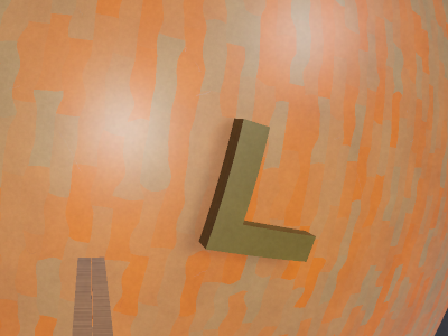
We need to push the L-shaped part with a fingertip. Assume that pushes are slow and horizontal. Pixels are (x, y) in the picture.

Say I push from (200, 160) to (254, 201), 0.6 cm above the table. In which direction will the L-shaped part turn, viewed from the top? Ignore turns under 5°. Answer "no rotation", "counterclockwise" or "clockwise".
clockwise
